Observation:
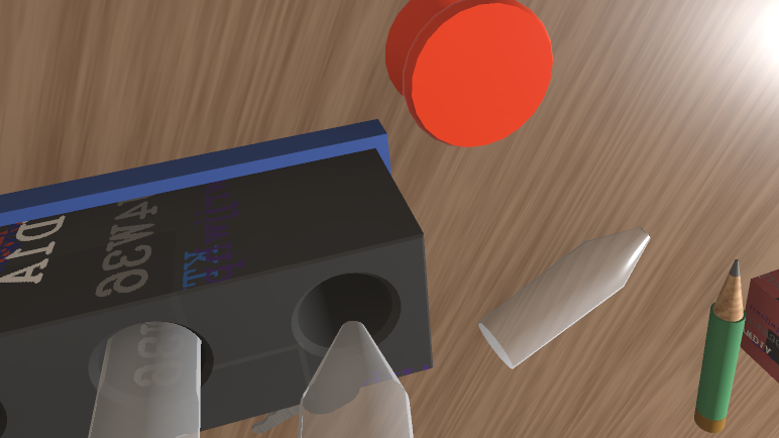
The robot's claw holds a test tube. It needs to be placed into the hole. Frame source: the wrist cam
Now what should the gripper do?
Tilt the test tube's rear end 12° right and 3° towards the camera, pivoting on its tip. Shift the test tube 7 mm away from the camera. Then push it straight in.
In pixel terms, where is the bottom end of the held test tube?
[352, 328]
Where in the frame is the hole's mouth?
[347, 316]
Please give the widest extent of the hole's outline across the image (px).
98 px
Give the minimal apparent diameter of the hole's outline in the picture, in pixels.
72 px
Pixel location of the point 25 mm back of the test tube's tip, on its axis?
[355, 418]
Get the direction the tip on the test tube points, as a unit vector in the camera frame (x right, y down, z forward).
[-0.04, -0.55, 0.83]
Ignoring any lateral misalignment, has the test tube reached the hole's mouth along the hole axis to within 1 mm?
no
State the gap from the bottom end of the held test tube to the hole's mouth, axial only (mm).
12 mm
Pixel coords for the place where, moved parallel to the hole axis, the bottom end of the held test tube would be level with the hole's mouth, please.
[343, 298]
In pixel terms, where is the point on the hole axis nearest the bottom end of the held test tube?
[356, 348]
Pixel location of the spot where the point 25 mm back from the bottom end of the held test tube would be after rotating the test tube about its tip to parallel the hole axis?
[377, 409]
